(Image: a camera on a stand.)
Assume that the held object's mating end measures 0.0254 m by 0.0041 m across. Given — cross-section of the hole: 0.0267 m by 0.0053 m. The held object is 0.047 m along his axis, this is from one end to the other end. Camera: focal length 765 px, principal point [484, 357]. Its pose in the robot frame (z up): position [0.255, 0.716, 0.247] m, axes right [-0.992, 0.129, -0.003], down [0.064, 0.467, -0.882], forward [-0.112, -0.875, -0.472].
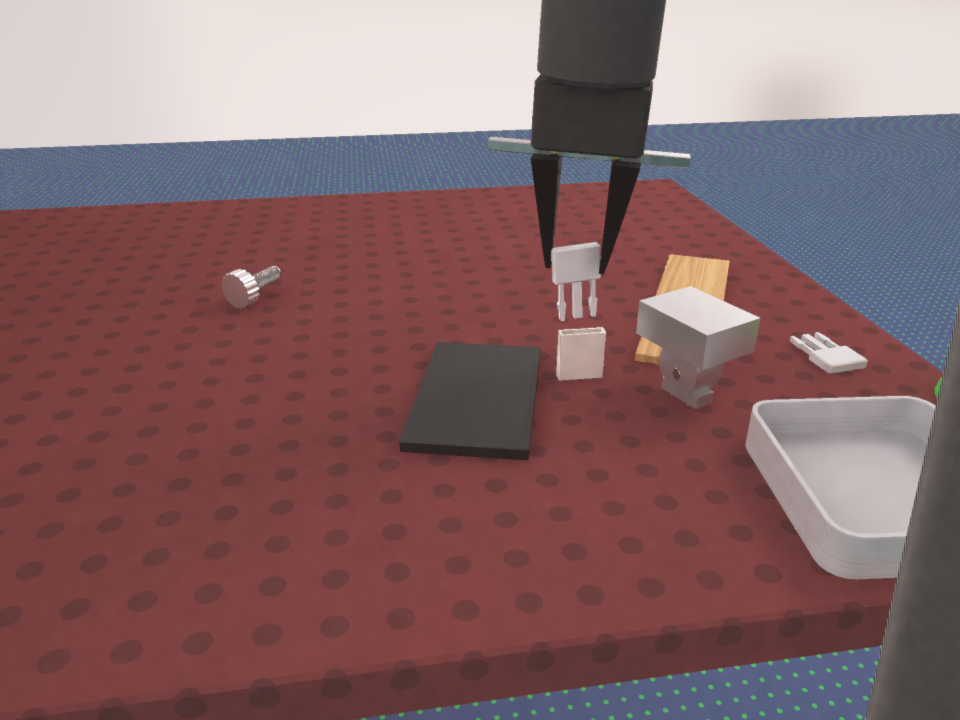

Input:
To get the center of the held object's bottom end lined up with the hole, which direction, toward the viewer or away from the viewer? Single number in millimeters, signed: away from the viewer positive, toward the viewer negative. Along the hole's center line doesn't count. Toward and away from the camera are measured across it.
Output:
-1
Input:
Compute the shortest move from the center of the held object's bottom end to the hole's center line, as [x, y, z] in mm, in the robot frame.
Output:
[-2.9, 2.2, 0.0]
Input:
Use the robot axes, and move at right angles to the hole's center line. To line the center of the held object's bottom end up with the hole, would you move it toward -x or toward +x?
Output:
-x
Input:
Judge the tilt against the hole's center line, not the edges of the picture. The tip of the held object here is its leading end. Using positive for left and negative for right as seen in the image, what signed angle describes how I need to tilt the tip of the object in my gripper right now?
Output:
5°
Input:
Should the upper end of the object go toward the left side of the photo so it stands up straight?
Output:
No
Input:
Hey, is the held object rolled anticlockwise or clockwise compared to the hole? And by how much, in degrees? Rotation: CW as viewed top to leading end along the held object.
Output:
anticlockwise, 4°
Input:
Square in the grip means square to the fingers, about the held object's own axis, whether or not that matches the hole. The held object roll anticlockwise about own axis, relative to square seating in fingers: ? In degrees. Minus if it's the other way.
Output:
23
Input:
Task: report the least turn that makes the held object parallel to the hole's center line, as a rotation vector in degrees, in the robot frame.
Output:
[-3, -4, 0]
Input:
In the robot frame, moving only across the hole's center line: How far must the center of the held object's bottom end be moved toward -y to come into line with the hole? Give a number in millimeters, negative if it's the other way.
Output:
-2
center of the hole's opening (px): [582, 331]
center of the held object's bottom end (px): [577, 317]
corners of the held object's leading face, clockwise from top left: [559, 319], [594, 313], [596, 316], [561, 321]
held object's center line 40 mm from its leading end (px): [575, 256]
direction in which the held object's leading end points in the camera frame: [0.08, 0.90, 0.43]
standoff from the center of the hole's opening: 9 mm
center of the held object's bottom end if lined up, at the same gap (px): [582, 318]
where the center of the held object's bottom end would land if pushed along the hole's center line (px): [576, 330]
